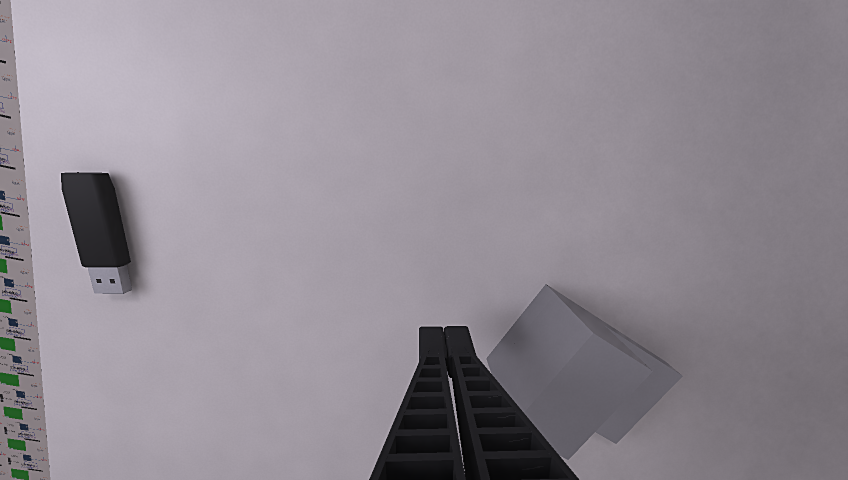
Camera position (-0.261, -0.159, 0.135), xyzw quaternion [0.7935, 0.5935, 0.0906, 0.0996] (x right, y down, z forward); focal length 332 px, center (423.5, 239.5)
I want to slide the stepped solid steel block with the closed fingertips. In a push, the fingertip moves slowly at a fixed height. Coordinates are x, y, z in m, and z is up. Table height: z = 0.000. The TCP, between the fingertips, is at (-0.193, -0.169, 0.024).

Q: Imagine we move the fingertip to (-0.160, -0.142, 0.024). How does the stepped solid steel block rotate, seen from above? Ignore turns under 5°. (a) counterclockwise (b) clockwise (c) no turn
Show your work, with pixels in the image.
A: The push goes from (443, 336) to (529, 389).
In the image, it goes mostly right.
The center of mass is at (572, 369). Projected to the push's height, it's at (581, 382).
The push's line passes below the center of mass.
Pushing right, below the center of mass, turns it counterclockwise.
Answer: a

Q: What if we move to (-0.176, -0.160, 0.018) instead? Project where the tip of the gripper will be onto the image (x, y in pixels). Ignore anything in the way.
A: (472, 359)
